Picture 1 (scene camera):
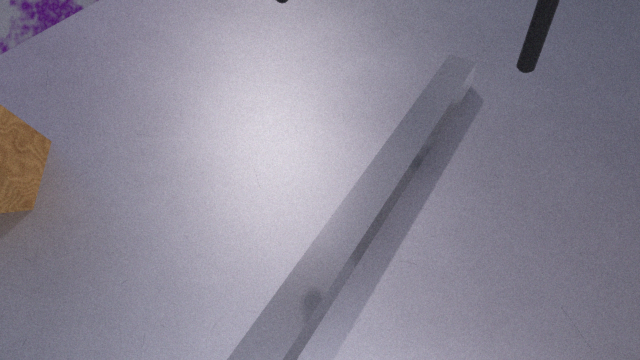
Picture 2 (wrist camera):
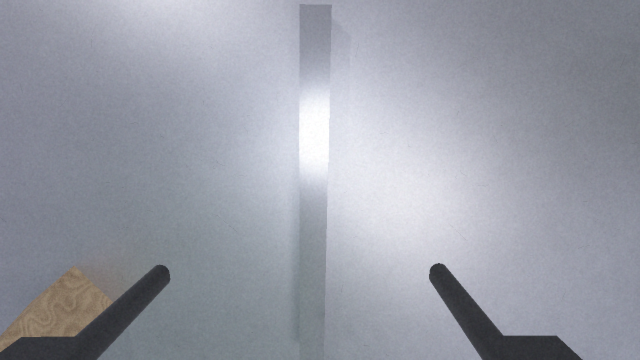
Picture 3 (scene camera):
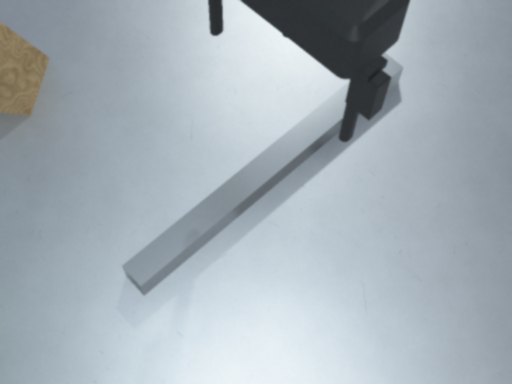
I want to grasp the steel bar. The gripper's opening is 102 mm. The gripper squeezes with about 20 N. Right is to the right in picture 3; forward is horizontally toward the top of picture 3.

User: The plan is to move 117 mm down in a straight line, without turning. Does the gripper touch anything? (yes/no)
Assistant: yes
